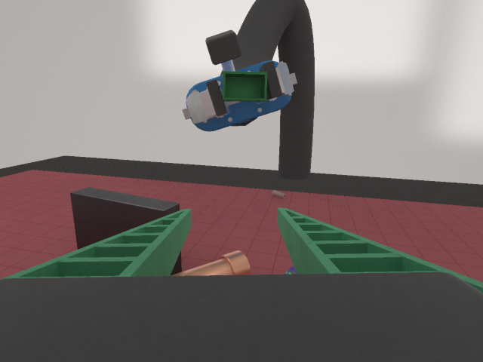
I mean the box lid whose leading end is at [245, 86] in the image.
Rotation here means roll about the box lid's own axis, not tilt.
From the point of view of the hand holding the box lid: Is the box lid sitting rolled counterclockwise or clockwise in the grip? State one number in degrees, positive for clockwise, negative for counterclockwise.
-18
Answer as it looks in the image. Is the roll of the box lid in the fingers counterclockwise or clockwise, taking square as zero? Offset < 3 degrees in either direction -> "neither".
clockwise
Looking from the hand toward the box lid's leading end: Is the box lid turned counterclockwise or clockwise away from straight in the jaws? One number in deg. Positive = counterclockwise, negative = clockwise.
18
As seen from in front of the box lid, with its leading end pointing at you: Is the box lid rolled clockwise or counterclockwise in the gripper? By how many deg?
clockwise, 18 degrees
